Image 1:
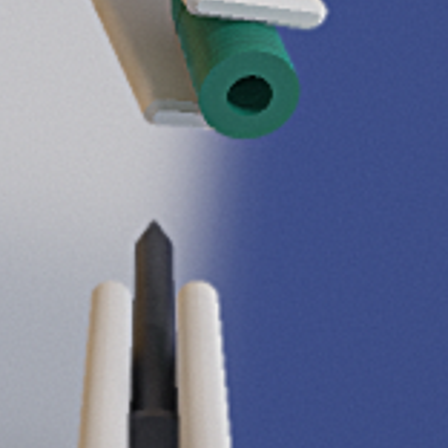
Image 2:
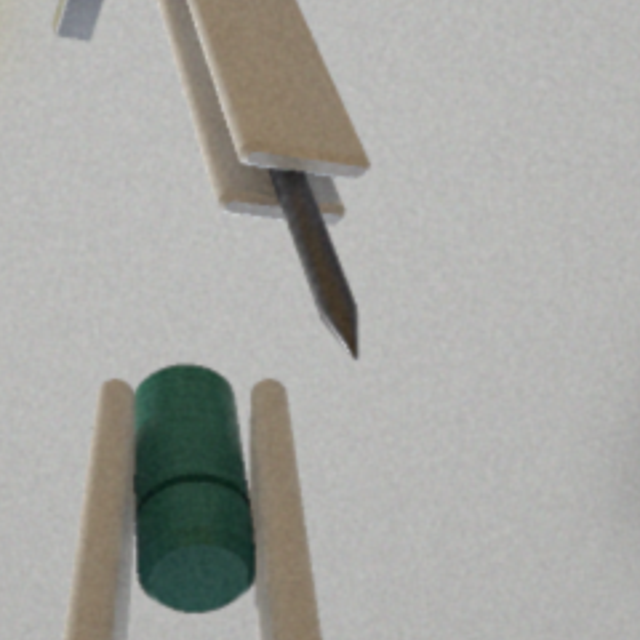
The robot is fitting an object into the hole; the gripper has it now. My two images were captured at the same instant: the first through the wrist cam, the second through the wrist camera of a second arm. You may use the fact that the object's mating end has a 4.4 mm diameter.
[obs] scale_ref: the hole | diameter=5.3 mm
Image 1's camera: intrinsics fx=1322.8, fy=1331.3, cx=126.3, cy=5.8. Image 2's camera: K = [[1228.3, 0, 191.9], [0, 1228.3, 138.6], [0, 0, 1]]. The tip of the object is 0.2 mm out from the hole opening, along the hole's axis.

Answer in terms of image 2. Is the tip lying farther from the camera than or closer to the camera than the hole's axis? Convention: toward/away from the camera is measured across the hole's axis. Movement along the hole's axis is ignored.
Closer

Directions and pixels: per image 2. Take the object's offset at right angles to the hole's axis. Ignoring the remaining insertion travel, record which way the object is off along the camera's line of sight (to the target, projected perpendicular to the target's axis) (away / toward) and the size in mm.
Toward, 2.2 mm

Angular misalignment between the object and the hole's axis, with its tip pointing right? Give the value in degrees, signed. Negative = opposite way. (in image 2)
5

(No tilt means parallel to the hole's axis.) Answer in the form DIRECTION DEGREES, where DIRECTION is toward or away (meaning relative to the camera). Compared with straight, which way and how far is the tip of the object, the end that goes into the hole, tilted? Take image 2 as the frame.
away 11

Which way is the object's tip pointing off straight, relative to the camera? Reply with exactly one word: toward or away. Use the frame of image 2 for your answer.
away

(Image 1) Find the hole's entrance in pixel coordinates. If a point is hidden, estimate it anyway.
[249, 95]

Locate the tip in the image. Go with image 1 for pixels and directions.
[153, 222]

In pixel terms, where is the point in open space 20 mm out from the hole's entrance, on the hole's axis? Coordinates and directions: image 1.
[288, 200]

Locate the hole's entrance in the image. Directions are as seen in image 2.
[183, 404]

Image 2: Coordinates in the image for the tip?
[355, 358]

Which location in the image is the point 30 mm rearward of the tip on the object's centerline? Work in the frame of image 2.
[289, 178]

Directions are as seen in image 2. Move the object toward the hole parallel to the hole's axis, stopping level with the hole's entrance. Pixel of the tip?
[355, 359]

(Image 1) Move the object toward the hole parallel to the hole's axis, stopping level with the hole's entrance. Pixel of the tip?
[153, 221]

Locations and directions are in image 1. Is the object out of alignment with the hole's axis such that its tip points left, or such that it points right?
Right

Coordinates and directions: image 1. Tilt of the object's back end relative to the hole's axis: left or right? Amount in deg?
Left, 5°
